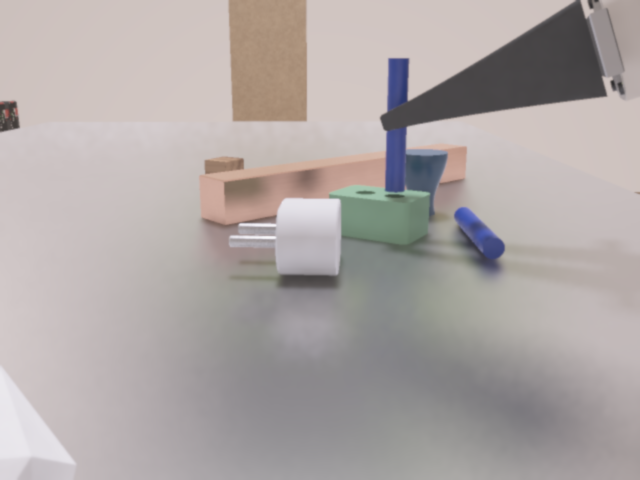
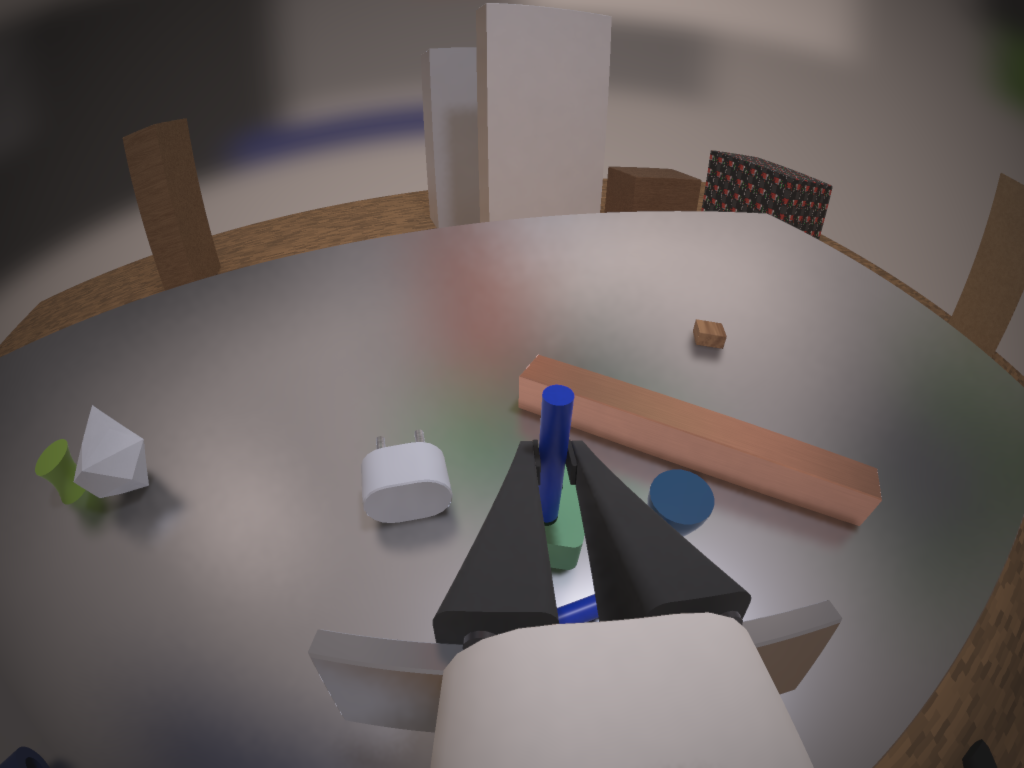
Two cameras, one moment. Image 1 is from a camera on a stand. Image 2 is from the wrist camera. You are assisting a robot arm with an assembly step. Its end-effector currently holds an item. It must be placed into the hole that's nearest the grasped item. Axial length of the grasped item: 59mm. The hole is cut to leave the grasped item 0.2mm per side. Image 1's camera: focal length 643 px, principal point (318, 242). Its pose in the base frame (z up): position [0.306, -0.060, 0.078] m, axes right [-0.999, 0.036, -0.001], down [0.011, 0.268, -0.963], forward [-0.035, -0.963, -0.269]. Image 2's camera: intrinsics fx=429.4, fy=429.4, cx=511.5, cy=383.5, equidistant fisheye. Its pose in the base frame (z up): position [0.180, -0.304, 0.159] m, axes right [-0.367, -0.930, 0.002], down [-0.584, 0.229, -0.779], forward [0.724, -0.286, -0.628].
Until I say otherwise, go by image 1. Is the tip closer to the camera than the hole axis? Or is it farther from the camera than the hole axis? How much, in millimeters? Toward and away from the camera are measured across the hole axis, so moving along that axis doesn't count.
0 mm

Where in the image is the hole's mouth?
(394, 195)

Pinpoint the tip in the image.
(394, 190)

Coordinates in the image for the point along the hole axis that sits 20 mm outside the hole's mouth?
(395, 152)

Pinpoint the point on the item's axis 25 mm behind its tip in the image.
(396, 136)

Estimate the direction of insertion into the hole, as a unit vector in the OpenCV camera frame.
[0.00, 0.96, 0.27]

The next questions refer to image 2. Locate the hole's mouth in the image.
(545, 515)

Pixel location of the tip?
(546, 512)

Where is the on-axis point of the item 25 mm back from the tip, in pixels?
(550, 471)

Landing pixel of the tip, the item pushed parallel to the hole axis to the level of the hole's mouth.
(545, 515)

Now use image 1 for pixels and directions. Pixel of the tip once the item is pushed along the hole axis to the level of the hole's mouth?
(394, 195)
